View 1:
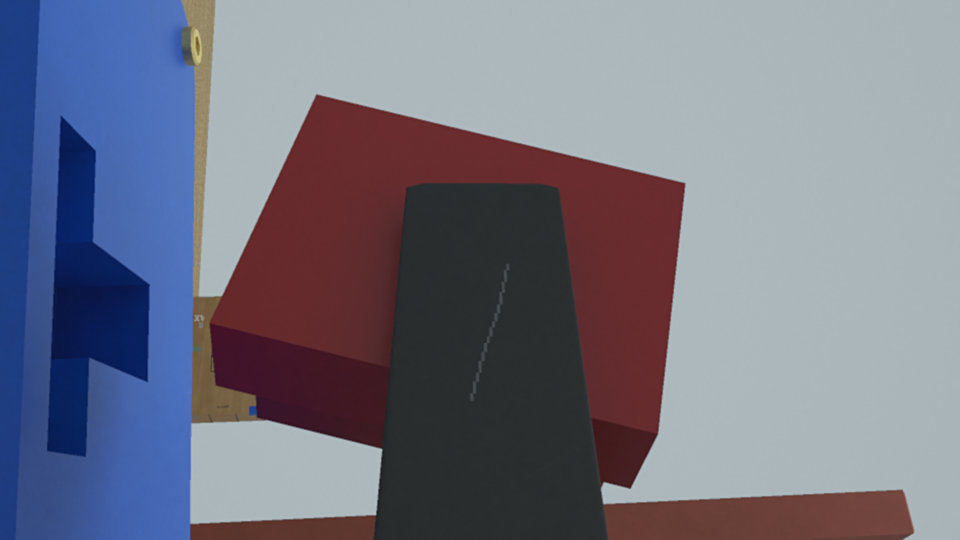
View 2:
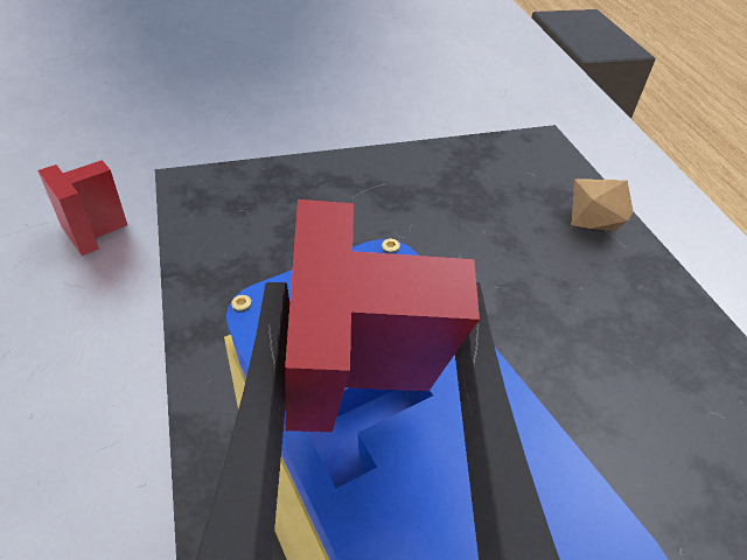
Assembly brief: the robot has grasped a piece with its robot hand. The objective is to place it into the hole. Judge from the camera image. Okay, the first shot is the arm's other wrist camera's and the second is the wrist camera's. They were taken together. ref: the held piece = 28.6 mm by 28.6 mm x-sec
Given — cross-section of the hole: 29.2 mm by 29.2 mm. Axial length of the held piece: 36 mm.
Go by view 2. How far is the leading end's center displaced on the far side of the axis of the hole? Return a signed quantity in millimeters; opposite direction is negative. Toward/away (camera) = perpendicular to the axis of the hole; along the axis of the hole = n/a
-0.1
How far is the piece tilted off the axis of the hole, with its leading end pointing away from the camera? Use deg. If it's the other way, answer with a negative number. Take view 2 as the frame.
15
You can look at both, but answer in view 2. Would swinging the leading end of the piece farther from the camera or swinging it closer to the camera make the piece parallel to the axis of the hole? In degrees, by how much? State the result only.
Closer, 15°
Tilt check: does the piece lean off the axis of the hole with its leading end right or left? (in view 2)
Left
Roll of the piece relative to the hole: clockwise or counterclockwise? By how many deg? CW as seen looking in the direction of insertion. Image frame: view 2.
Clockwise, 27°
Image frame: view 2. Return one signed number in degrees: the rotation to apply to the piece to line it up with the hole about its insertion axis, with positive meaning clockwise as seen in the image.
-27
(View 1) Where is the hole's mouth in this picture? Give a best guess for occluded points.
(107, 308)
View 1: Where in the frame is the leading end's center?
(270, 296)
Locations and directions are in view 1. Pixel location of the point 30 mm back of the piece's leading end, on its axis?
(568, 370)
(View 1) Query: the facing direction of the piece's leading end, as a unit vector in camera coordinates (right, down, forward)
[-0.97, -0.24, 0.03]
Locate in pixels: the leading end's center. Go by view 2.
(360, 363)
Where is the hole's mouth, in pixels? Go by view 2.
(365, 403)
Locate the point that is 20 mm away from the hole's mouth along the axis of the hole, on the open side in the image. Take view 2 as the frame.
(364, 352)
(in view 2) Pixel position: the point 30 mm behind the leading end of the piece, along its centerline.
(380, 301)
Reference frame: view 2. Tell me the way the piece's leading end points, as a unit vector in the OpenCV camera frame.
[-0.13, 0.46, 0.88]
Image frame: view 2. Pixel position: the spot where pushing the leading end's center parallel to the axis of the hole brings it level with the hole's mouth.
(361, 404)
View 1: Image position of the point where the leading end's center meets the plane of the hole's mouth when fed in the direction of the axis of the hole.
(105, 303)
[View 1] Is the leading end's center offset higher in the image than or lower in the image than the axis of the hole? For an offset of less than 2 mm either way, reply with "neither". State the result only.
neither
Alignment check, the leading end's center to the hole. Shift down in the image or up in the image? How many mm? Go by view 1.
Down, 0.5 mm
